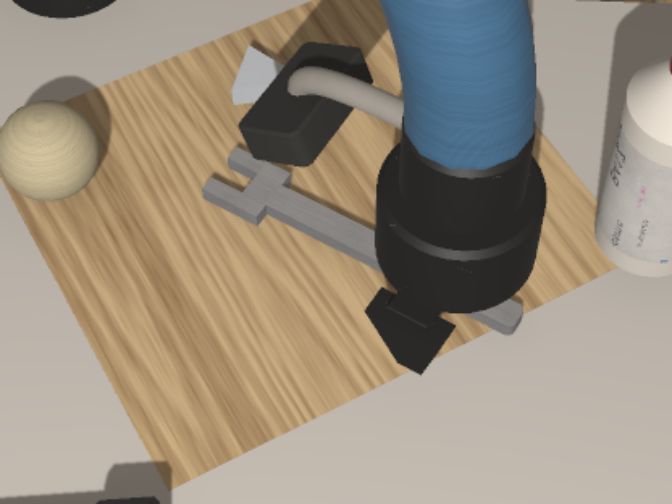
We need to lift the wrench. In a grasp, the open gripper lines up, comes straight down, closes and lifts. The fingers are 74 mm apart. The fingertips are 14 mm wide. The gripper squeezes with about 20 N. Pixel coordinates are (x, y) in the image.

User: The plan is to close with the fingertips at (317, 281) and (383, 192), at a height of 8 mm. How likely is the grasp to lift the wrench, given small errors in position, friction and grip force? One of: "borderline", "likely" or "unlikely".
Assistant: borderline
